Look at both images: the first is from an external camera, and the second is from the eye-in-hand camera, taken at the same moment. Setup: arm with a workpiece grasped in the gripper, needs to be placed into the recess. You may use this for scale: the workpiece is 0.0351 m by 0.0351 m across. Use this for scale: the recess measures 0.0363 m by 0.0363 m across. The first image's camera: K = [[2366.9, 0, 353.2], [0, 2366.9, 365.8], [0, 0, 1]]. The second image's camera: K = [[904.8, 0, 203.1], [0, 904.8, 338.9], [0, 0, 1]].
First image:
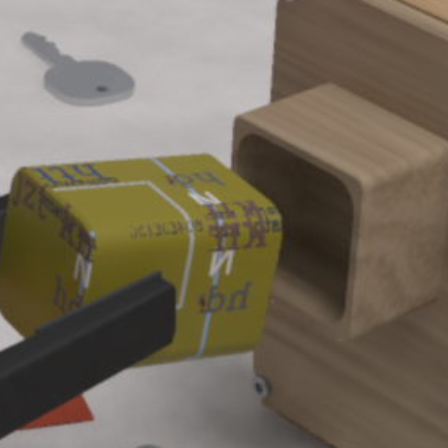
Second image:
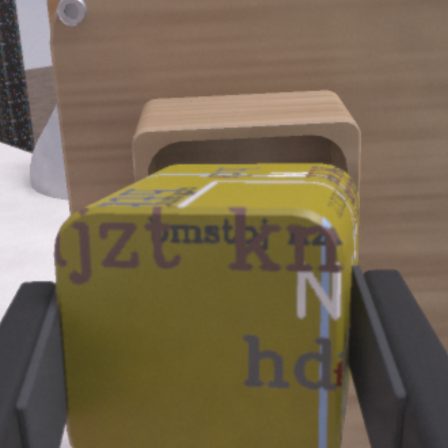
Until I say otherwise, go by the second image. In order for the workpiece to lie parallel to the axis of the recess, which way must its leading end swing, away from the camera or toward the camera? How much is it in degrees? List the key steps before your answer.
Leading end at (252, 268)
30 mm back along its center line: (219, 317)
If it were straight, that would be at (261, 347)
The difference has a component of 32.4 px toward the camera
At about 6.55 px/mm, that's 32.4 / 6.55 = 4.9 mm
Its tail end leans asin(4.9 / 30) = 9° that way, so its leading end points away from the camera
=> 9 deg toward

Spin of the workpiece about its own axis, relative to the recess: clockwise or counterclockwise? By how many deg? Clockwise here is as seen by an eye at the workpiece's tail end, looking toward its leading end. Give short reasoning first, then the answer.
Across its leading end, its midline runs from (155, 266) to (353, 271)
Matched to the recess, that would run from (155, 268) to (353, 269)
So it's rolled about 1° clockwise
=> 1 deg clockwise

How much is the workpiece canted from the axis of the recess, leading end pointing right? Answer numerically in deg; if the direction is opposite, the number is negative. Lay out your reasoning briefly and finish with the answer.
Leading end at (252, 268)
30 mm back along its center line: (219, 317)
If it were straight, that would be at (261, 347)
The difference has a component of 37.4 px left
At about 7.24 px/mm, that's 37.4 / 7.24 = 5.2 mm
Its tail end leans asin(5.2 / 30) = 10° that way, so its leading end points right
=> 10
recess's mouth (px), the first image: (291, 229)
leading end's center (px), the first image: (229, 252)
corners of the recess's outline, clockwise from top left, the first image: (239, 124), (356, 187), (343, 333), (230, 267)
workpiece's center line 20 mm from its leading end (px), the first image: (150, 260)
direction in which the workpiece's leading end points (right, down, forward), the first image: [0.80, -0.11, 0.59]
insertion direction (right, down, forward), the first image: [0.70, -0.33, 0.63]
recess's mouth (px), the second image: (248, 234)
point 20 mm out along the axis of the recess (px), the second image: (253, 274)
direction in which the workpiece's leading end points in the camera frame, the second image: [0.20, -0.29, 0.94]
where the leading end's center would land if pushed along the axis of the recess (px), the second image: (247, 233)
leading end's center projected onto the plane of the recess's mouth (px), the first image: (290, 227)
